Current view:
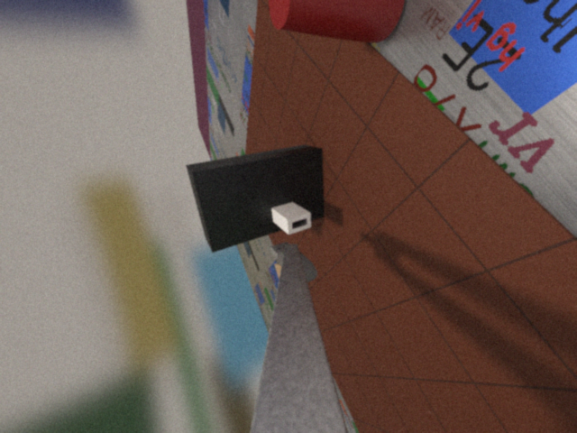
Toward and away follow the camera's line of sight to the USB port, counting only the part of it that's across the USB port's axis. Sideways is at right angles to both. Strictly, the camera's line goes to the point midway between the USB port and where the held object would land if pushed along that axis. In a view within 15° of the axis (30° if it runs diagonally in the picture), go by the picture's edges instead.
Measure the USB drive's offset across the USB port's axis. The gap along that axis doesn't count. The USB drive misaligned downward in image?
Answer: Yes
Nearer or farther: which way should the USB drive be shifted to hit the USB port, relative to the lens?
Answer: Farther
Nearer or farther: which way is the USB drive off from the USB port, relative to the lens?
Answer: Nearer
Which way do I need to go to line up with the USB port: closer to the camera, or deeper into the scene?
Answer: Deeper into the scene.
